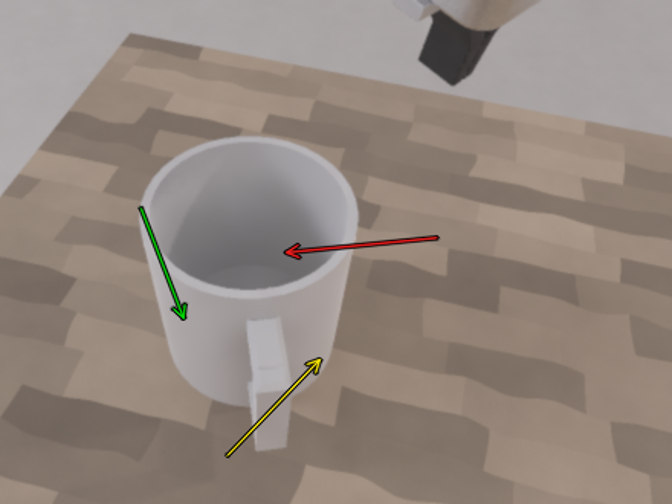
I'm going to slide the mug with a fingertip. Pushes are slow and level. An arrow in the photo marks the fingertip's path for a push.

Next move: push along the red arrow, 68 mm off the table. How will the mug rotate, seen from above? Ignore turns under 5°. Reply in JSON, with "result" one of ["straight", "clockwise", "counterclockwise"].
{"result": "straight"}
